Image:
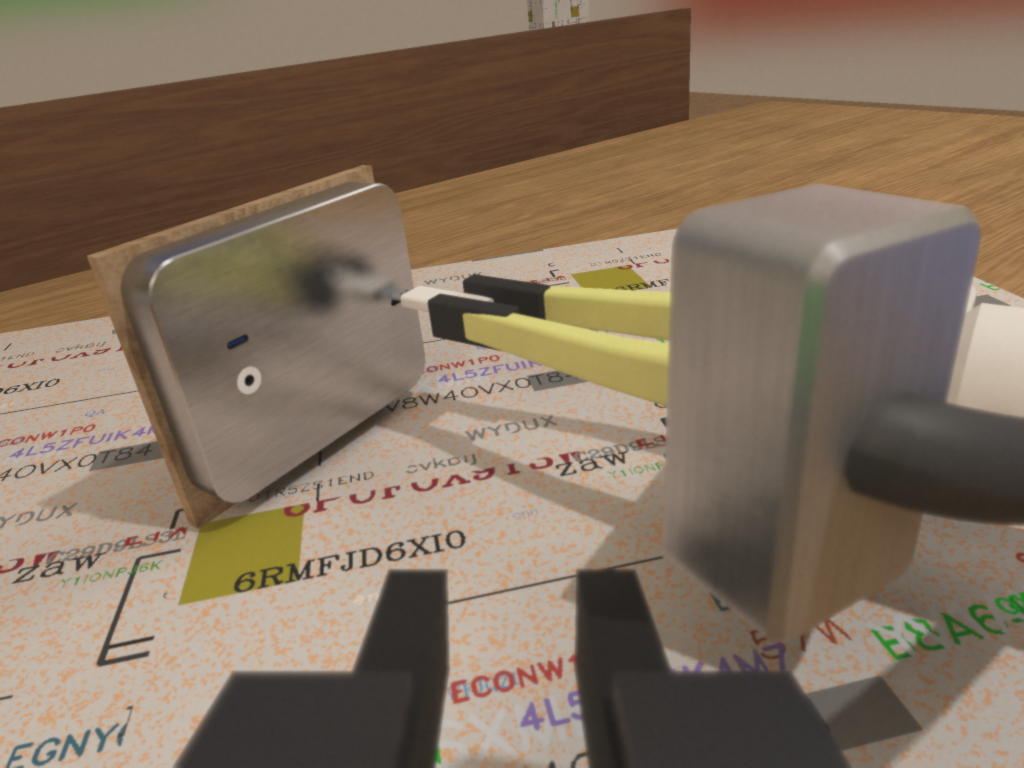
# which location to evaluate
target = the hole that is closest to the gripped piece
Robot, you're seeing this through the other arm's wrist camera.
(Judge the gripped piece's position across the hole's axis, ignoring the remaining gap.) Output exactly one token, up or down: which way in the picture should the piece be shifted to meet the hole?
down
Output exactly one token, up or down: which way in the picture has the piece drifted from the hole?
up
